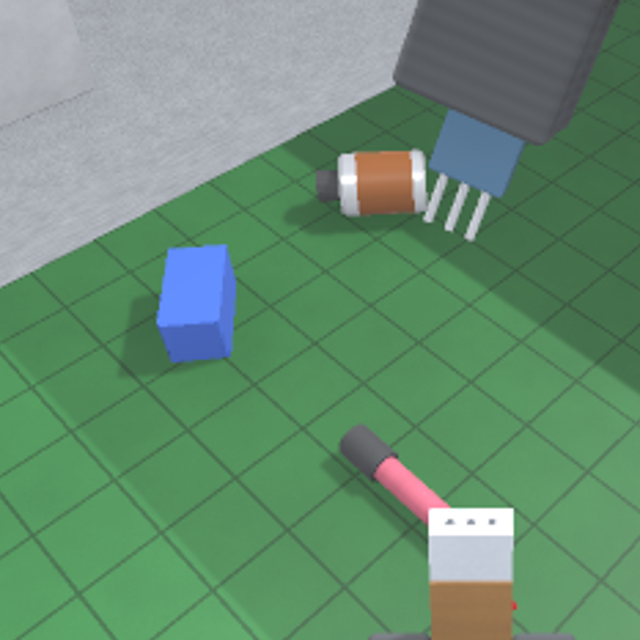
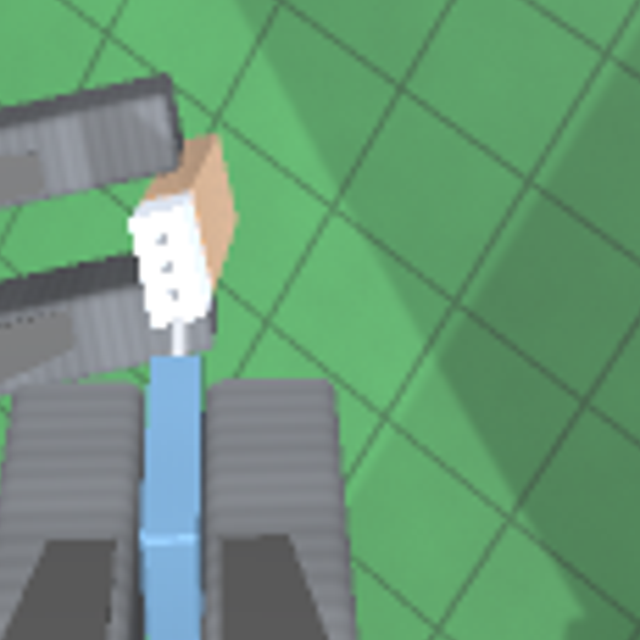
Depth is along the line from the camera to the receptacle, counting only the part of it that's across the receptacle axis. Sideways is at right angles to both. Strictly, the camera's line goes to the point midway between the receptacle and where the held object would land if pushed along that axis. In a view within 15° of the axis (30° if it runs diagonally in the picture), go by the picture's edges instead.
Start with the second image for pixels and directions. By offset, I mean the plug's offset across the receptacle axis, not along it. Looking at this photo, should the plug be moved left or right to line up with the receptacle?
It should be moved left.

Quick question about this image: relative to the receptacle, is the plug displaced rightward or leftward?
It's displaced rightward.

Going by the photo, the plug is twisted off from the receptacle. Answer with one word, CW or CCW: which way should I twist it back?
CCW

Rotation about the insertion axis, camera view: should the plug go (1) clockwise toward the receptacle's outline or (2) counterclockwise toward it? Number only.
2

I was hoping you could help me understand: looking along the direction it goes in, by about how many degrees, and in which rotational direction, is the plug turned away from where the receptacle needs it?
11° clockwise

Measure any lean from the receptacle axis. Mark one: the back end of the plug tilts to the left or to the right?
right

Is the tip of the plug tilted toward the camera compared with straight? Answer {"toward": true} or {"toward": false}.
{"toward": true}

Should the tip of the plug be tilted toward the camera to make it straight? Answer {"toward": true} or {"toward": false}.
{"toward": false}

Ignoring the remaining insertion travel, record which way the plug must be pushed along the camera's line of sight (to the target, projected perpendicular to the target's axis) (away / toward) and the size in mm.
Away, 5.3 mm

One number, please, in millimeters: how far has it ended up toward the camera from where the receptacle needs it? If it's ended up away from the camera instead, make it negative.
+5.3 mm

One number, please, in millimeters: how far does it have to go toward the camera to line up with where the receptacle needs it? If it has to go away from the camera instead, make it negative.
-5.3 mm
